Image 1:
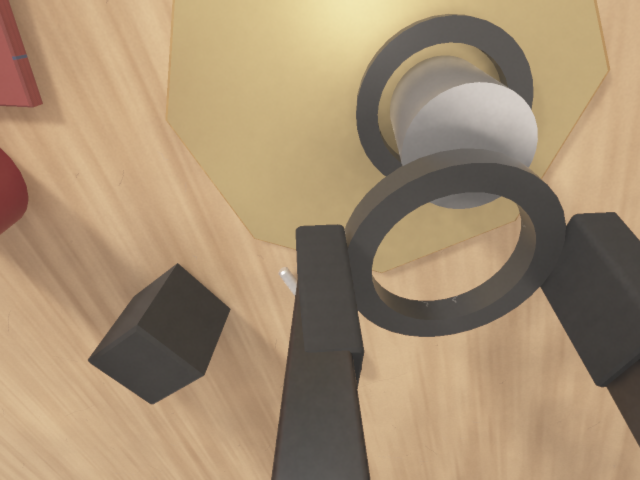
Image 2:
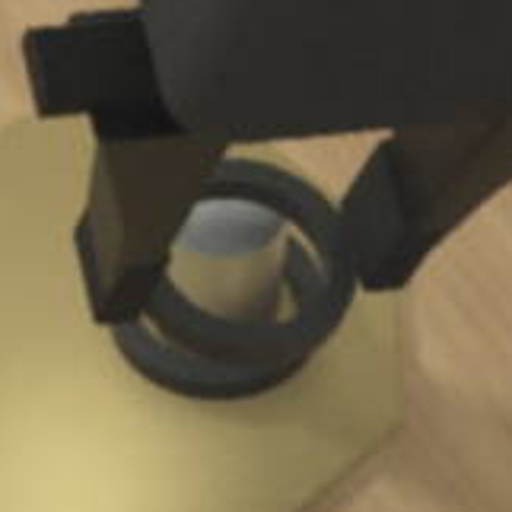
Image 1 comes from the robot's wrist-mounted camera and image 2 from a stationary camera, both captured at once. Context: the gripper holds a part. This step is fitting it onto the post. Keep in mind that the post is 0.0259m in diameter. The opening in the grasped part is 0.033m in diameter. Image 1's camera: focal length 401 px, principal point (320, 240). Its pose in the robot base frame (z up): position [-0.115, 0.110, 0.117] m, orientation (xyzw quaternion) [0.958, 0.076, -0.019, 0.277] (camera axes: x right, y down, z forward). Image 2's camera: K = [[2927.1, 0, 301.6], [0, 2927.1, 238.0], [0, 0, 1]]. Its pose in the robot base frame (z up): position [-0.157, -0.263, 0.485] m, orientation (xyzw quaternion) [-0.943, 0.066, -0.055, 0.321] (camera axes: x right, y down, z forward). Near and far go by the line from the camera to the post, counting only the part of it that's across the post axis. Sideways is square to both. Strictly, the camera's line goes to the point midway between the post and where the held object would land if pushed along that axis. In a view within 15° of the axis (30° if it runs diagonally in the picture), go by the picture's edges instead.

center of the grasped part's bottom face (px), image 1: (443, 245)
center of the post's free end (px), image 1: (467, 151)
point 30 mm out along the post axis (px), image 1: (519, 226)
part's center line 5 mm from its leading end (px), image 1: (450, 260)
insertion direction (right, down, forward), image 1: [0.08, -0.53, 0.85]
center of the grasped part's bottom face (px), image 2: (238, 270)
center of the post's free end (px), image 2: (222, 205)
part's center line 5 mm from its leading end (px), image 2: (243, 254)
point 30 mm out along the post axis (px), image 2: (228, 106)
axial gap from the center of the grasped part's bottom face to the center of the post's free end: 4.8 mm
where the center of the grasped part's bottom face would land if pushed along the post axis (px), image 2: (237, 285)
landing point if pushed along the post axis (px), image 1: (439, 233)
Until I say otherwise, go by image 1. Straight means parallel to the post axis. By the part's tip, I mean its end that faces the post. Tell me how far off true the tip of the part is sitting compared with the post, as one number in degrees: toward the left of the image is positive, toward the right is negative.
5°
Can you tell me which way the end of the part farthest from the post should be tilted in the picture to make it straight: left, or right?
Left
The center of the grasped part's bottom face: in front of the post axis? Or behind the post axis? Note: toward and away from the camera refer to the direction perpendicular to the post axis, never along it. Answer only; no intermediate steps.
behind
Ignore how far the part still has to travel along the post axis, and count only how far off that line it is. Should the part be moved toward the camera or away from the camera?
toward the camera
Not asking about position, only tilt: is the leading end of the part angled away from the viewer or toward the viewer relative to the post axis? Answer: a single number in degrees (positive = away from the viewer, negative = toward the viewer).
-8
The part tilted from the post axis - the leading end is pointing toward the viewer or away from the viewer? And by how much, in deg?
toward, 8 degrees
